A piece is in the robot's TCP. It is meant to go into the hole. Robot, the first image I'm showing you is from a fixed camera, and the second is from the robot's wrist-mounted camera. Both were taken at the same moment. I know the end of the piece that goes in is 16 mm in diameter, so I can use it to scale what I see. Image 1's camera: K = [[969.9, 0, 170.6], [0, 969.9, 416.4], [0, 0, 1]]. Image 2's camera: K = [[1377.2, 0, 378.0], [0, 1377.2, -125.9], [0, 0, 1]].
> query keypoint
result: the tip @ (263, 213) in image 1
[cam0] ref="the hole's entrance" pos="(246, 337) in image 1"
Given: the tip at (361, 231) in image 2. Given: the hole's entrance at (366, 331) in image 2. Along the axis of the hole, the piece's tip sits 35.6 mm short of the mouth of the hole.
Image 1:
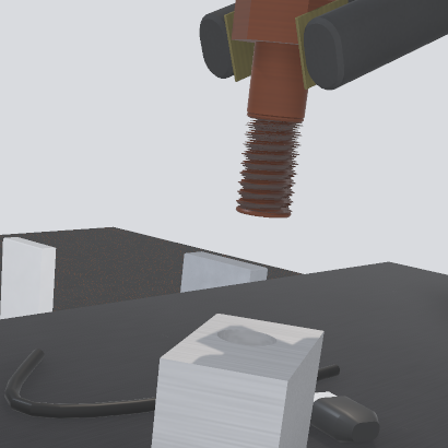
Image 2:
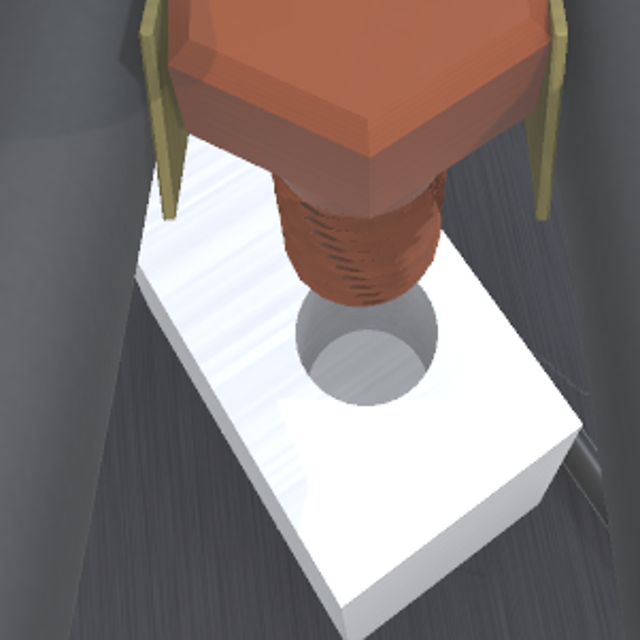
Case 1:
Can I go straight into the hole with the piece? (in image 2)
Yes. It's lined up and straight, so slide it straight in.
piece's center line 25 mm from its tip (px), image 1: (274, 119)
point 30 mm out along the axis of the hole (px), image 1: (259, 233)
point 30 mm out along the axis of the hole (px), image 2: (365, 250)
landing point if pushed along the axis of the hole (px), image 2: (363, 330)
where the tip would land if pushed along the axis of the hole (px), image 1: (247, 337)
